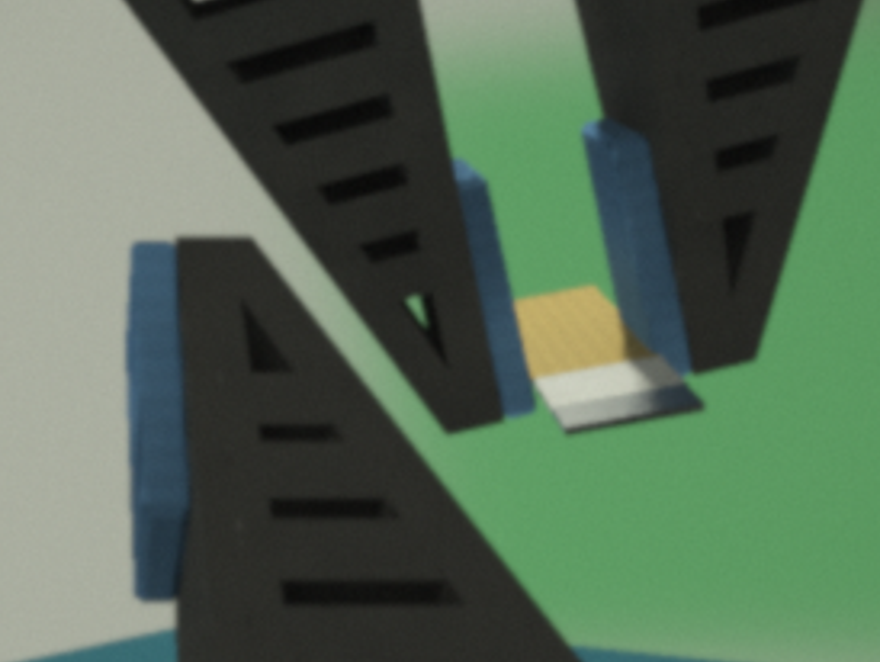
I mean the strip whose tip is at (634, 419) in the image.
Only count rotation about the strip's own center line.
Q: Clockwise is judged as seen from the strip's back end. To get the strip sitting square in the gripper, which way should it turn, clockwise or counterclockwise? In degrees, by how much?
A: 4 degrees clockwise
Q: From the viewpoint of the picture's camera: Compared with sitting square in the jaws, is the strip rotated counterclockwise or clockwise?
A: clockwise
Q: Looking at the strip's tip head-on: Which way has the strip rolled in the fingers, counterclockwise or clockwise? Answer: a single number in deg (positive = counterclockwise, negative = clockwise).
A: -4
